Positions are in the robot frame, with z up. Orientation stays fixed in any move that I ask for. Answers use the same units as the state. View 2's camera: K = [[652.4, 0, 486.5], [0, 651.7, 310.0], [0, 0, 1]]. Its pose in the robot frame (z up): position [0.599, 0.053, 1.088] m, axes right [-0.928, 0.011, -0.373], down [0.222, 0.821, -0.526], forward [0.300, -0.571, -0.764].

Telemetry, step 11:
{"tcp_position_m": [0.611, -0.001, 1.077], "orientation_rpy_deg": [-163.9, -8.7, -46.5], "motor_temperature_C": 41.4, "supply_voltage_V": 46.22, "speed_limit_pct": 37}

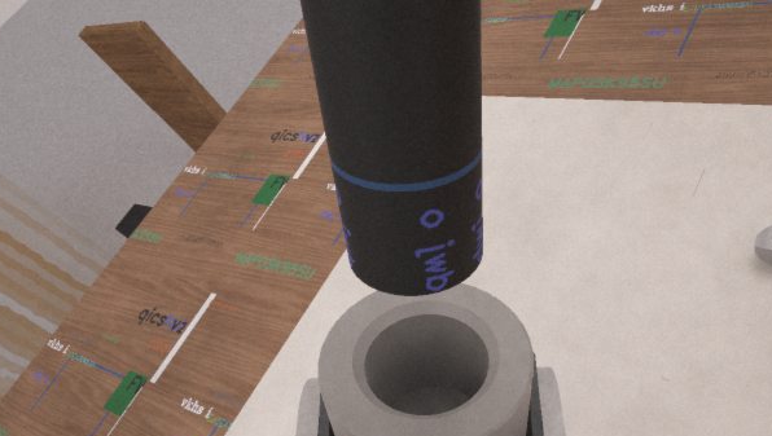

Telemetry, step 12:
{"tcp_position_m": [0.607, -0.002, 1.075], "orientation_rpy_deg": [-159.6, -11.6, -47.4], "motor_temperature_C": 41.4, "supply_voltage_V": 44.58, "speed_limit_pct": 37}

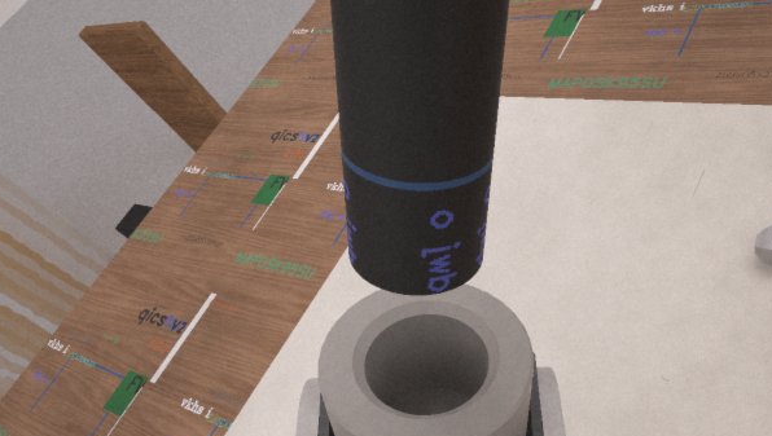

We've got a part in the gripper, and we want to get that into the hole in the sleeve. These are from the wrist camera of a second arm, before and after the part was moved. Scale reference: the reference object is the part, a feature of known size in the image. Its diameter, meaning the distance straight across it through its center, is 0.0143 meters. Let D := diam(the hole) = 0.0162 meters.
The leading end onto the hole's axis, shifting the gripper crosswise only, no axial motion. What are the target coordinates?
[0.607, -0.002, 1.075]

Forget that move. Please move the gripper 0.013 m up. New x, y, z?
[0.607, -0.002, 1.088]
